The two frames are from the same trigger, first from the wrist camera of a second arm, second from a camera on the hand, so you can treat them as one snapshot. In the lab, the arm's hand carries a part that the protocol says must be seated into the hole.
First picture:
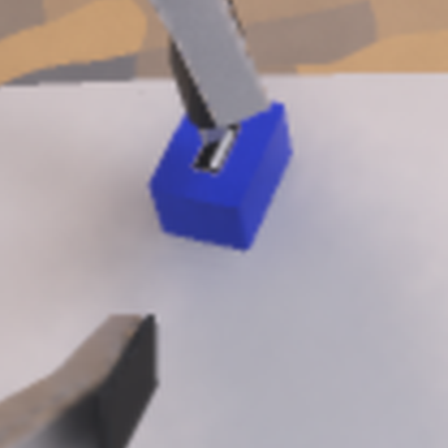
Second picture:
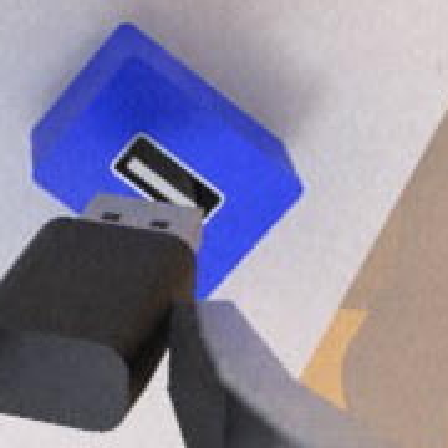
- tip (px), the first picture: (205, 112)
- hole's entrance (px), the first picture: (217, 145)
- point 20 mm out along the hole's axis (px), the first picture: (200, 74)
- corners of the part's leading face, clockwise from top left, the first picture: (184, 87), (208, 80), (226, 138), (203, 145)
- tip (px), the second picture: (148, 217)
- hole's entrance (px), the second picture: (167, 182)
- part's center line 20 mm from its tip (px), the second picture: (94, 300)
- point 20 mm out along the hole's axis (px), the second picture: (184, 250)
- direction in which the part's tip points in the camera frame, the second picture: [0.36, -0.47, 0.81]
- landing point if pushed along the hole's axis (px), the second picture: (139, 174)
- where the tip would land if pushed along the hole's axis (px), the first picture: (216, 159)
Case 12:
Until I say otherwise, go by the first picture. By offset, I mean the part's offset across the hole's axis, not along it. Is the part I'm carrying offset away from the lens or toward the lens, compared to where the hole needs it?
It's offset toward the lens.
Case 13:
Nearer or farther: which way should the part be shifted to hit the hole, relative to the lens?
Farther
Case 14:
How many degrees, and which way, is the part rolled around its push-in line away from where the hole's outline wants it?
37° counterclockwise.
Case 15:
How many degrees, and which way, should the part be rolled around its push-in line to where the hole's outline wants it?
37° clockwise.
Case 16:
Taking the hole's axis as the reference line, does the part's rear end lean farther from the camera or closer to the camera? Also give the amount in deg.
20° closer
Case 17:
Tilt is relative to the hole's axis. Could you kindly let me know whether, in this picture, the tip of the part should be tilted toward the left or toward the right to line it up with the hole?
The tip should be tilted toward the right.
